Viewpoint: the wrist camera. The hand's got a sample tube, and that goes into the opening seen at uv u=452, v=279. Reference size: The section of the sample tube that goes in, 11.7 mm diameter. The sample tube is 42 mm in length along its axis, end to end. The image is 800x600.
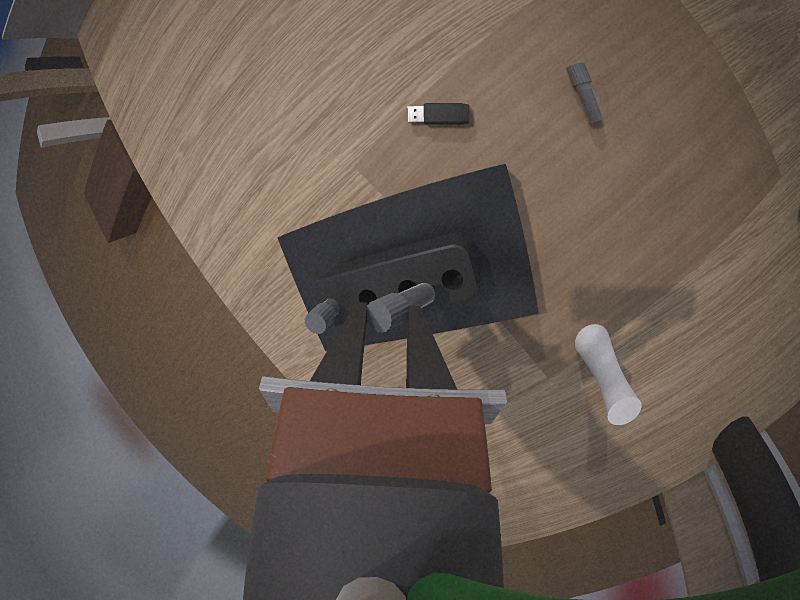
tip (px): [426, 292]
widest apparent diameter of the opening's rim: 22 px
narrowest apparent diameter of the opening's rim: 20 px
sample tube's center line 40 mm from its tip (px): [381, 315]
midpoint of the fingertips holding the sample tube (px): [387, 308]
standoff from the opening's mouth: 13 mm
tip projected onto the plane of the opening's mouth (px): [430, 284]
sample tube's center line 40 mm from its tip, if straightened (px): [410, 328]
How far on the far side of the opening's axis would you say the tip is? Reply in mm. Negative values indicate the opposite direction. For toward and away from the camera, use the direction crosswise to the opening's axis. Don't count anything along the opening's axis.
7
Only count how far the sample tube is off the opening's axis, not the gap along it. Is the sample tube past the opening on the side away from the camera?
Yes
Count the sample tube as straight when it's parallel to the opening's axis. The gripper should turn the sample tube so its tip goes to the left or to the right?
So the tip goes to the left.
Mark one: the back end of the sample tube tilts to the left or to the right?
left
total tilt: 21 deg
